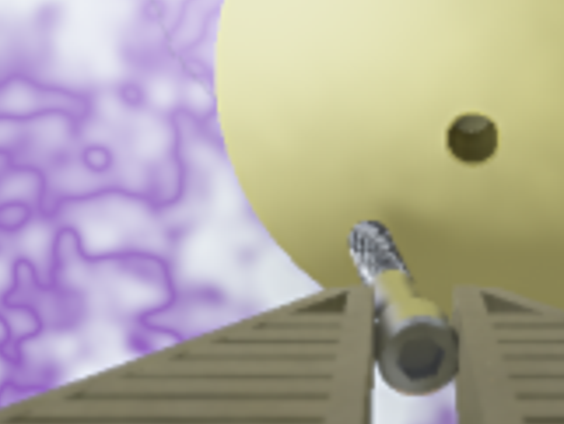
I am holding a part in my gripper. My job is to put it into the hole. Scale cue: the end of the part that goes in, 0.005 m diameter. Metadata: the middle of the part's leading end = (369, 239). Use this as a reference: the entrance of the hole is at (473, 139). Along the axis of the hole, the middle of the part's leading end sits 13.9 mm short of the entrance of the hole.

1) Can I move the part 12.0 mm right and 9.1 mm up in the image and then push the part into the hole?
Not yet. Tilt the part's tail end 11° left, pivoting on its tip. Then make that move, and slide it straight in.

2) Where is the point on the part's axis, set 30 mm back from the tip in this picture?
(410, 335)

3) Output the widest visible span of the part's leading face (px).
42 px

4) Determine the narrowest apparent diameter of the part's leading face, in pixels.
39 px

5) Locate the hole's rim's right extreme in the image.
(498, 139)

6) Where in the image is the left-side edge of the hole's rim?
(447, 139)

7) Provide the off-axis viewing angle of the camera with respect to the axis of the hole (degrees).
11°

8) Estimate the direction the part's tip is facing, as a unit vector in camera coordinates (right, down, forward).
[-0.15, -0.29, 0.95]

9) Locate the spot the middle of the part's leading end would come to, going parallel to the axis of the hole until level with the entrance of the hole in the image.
(376, 210)

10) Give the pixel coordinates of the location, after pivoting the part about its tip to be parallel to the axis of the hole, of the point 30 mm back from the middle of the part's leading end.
(347, 326)
